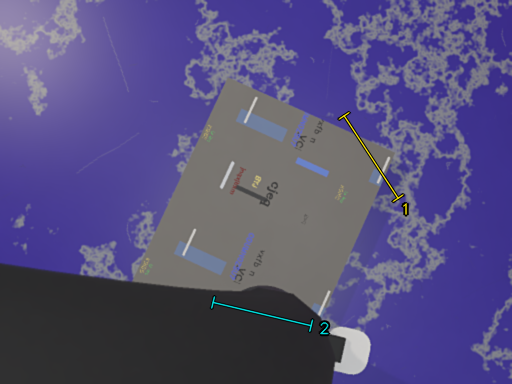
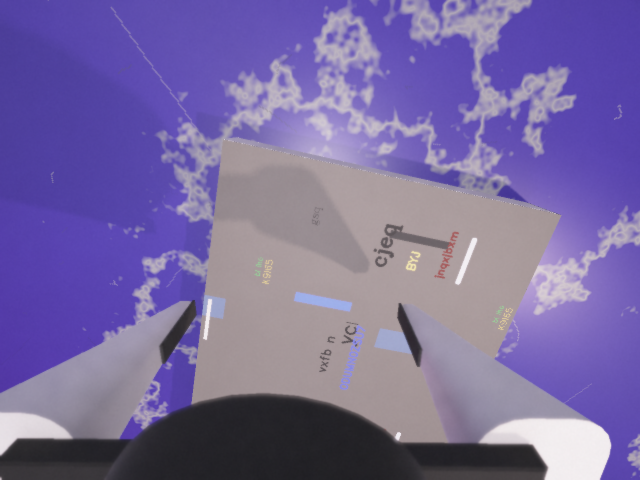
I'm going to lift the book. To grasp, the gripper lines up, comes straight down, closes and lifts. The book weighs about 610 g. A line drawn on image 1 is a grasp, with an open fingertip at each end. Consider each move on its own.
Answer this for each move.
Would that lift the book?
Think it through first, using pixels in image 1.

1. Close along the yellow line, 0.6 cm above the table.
Open fingertips: [344, 115] and [398, 198]
Way in: clear.
The fingers overlap it by 1.8 cm from their tips.
They meet a corner or a slope.
That's too steep for friction to hold.
Answer: No

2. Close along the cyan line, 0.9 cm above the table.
Open fingertips: [213, 302] and [311, 325]
Way in: a finger hits the book at [210, 307].
Answer: No
